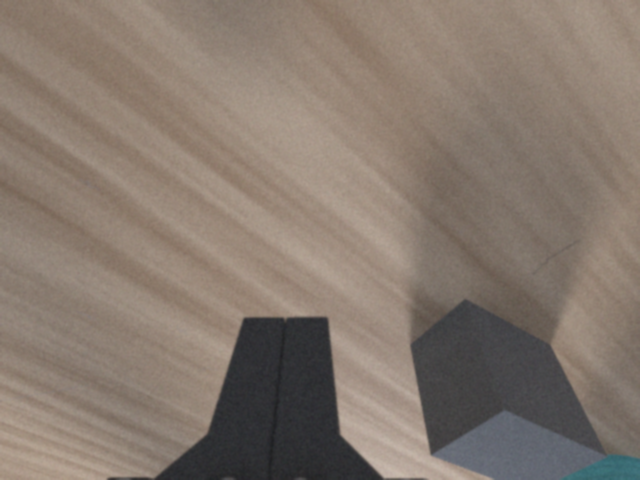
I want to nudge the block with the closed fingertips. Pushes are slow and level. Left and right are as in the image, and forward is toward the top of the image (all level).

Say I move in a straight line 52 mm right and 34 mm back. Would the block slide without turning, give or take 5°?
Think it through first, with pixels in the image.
The push goes from (287, 337) to (491, 426).
In the image, it goes mostly right.
The center of mass is at (497, 394). Projected to the push's height, it's at (510, 433).
The push's line passes through the center of mass.
Pushing right, through the center of mass, slides it with almost no turn.
Answer: Yes

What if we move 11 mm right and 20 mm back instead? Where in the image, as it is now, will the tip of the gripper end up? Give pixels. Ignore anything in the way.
(335, 391)

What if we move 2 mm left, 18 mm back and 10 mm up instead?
(278, 427)
